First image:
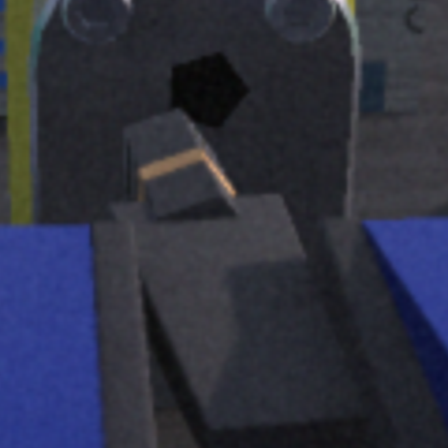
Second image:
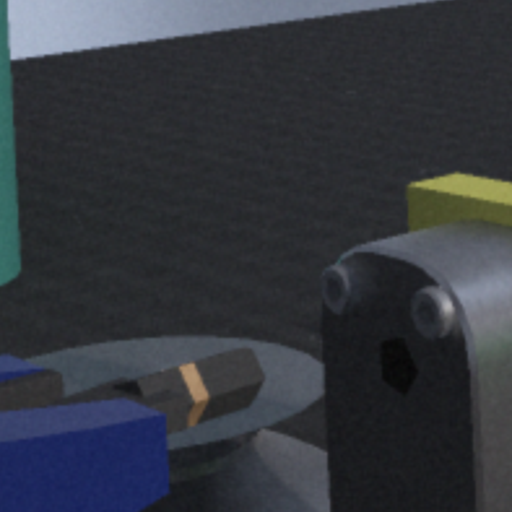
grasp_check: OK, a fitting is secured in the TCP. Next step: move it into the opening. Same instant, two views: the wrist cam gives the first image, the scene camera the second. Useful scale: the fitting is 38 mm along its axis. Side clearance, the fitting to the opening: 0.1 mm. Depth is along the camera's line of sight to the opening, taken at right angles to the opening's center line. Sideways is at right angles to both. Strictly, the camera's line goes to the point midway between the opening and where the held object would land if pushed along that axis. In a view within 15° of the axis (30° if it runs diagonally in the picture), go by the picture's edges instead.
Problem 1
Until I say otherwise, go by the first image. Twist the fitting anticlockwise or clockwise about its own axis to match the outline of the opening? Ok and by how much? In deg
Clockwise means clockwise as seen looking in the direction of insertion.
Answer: 0.0°

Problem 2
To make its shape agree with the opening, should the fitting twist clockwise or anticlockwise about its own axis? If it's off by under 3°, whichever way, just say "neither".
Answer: neither

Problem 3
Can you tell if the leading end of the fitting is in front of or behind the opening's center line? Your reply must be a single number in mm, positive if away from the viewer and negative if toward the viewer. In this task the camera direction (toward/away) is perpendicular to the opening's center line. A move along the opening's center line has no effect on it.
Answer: -3.1

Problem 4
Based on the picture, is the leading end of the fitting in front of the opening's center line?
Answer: Yes

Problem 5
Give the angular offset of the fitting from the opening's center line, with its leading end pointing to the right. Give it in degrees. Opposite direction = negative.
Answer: -5.6

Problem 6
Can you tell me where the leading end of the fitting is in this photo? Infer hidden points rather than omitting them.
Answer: (161, 147)

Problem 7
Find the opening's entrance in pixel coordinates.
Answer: (206, 90)

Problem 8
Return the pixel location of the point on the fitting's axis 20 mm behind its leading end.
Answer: (216, 276)

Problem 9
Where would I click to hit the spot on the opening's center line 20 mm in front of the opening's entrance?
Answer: (232, 193)

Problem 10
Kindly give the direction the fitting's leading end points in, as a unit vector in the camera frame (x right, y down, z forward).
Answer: [-0.18, -0.39, 0.90]

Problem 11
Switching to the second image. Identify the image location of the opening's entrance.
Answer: (397, 365)

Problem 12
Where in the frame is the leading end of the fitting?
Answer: (248, 373)

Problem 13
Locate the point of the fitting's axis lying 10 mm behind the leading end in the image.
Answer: (175, 395)

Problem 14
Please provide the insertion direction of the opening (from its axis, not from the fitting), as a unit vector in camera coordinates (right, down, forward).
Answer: [0.75, -0.05, 0.66]

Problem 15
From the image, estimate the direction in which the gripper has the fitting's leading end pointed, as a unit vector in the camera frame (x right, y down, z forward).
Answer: [0.68, -0.03, 0.73]

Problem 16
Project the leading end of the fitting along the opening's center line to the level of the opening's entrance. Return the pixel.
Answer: (369, 338)

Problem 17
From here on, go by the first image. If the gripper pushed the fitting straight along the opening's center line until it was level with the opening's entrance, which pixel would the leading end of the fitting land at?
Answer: (148, 65)
